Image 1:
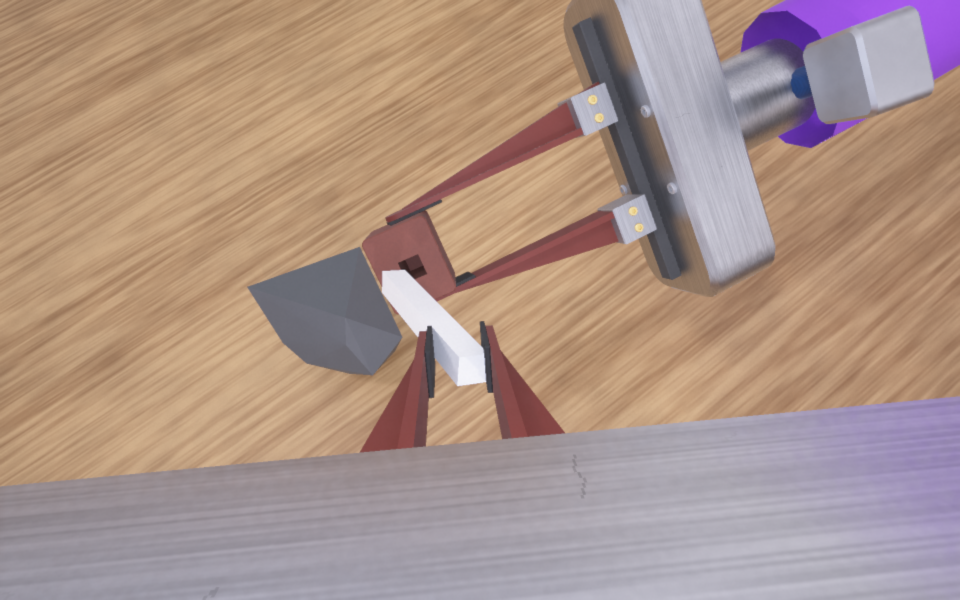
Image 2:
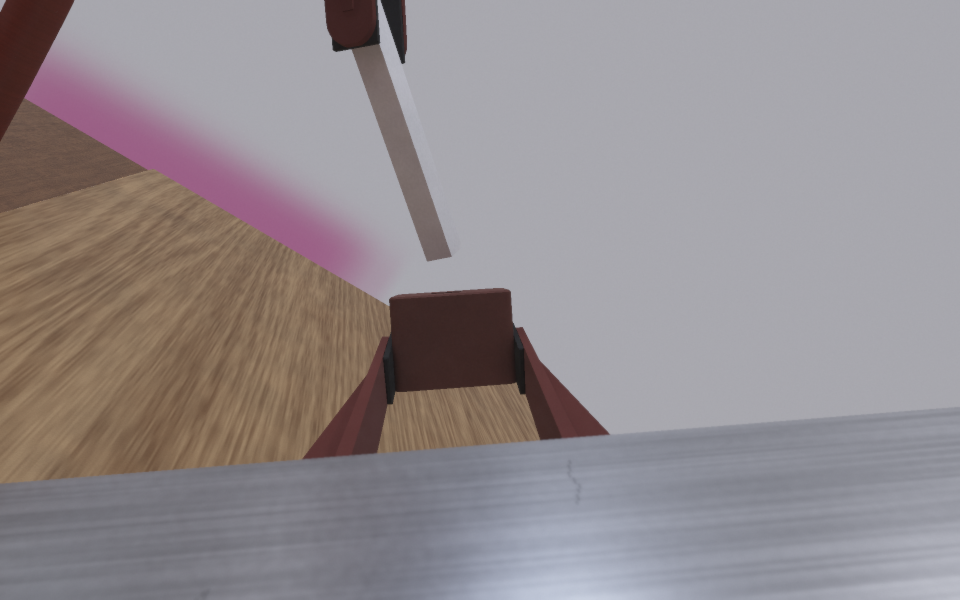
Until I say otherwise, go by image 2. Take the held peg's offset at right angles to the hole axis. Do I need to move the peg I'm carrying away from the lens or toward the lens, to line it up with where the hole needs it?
I need to move it toward the lens.

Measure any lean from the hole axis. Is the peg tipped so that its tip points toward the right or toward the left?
Its tip points toward the right.

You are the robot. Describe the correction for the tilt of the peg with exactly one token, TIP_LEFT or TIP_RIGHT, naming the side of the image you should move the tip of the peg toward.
TIP_LEFT

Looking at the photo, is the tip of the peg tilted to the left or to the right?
To the right.

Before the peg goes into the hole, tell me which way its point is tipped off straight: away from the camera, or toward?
Away

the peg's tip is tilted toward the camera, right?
no

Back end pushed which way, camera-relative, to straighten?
Away from the camera.
